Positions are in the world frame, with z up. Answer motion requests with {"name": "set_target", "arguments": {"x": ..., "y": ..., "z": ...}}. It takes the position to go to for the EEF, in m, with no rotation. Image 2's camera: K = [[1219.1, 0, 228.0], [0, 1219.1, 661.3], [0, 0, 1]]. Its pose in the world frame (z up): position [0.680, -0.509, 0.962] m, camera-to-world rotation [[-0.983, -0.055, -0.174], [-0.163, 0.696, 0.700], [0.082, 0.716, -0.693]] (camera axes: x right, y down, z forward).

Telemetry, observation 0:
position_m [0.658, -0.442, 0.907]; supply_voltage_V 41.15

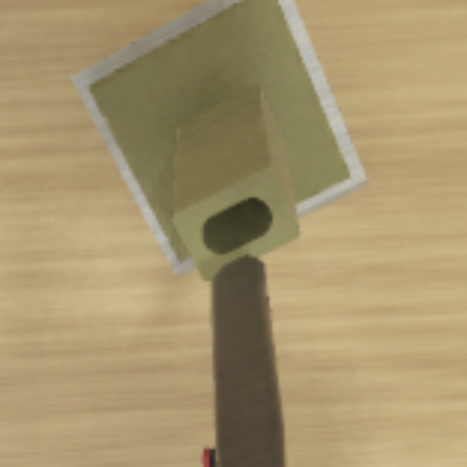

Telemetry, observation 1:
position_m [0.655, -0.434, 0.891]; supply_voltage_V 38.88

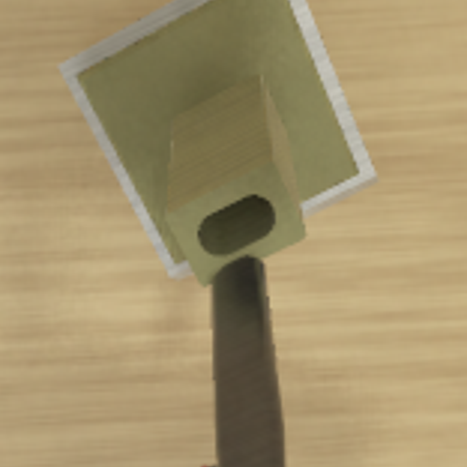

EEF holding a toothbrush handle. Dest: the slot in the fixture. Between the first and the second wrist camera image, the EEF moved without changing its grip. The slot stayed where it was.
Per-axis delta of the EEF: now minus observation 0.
[-0.003, 0.008, -0.016]

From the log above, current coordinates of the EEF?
[0.655, -0.434, 0.891]
